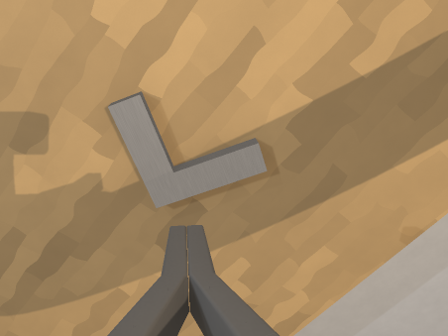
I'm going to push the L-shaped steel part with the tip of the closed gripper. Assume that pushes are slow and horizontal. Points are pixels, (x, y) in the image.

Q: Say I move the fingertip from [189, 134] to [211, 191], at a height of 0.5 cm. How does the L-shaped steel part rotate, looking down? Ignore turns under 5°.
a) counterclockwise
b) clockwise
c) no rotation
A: b
